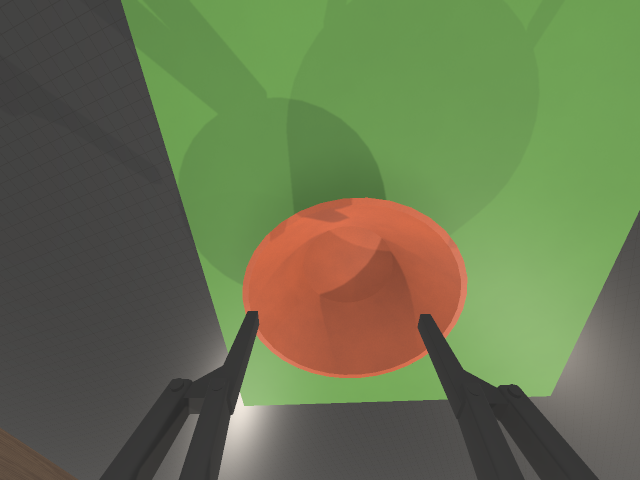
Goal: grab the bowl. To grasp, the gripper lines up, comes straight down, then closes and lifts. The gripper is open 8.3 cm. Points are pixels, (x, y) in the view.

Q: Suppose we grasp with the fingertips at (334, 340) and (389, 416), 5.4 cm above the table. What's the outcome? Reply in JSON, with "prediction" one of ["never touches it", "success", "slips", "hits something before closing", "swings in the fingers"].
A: {"prediction": "never touches it"}
